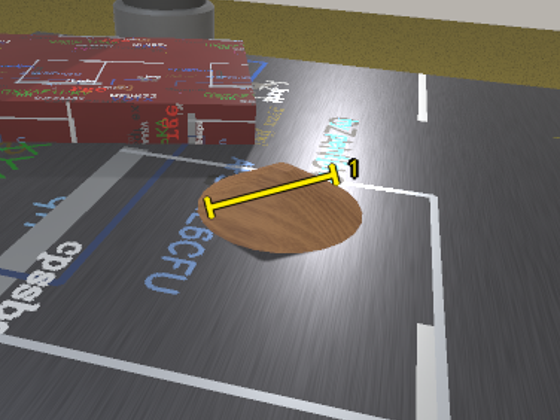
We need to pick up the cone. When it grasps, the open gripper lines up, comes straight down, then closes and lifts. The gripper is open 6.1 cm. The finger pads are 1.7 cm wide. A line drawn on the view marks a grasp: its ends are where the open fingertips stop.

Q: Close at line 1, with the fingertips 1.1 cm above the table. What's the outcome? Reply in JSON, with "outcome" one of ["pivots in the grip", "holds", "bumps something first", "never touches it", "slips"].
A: {"outcome": "slips"}
